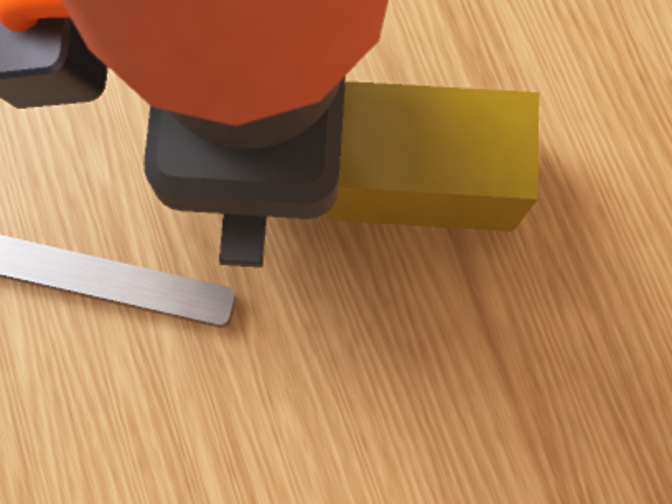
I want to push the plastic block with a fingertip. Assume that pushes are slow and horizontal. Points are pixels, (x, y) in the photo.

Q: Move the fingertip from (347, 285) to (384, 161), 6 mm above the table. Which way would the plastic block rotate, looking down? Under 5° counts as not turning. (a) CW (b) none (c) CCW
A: a
